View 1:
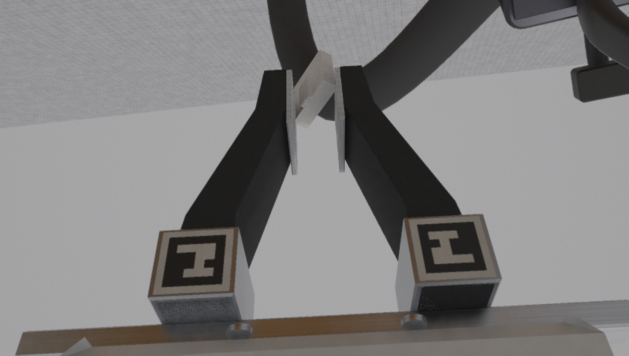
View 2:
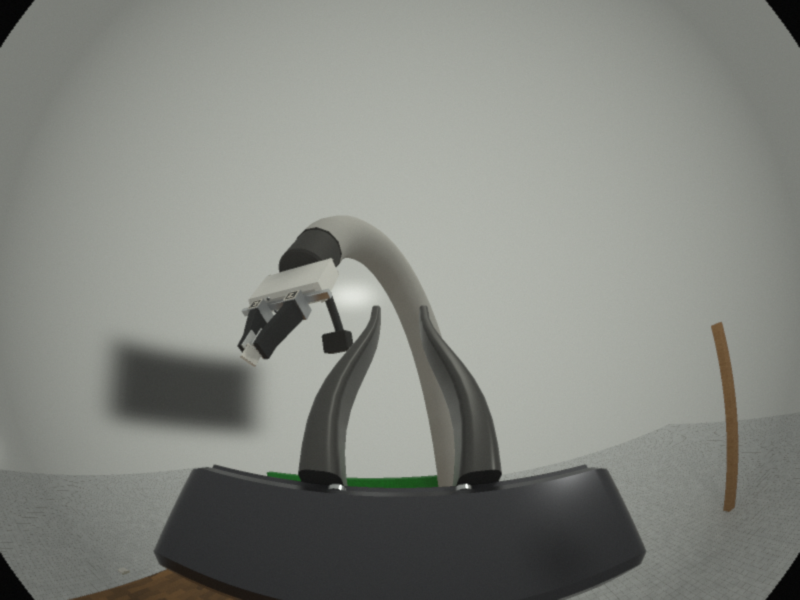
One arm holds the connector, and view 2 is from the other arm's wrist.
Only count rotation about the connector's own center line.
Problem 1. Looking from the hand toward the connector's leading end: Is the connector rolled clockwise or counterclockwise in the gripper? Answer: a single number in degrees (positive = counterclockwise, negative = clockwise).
-32

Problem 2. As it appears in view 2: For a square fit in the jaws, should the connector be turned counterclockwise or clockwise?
clockwise

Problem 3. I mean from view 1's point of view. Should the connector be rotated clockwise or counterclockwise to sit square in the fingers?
counterclockwise

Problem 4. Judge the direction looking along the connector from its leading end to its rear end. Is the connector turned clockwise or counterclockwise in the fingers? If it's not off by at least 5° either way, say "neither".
counterclockwise
